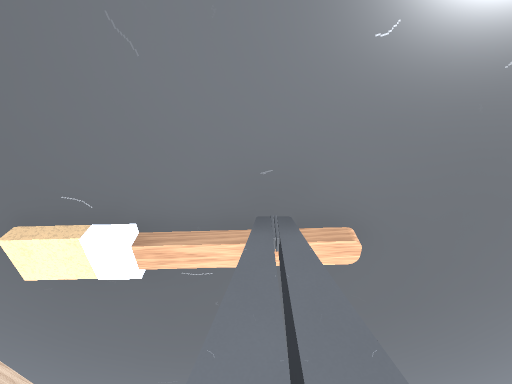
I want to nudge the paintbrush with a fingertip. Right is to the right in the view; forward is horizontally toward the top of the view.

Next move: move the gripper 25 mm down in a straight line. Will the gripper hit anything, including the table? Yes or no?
Yes
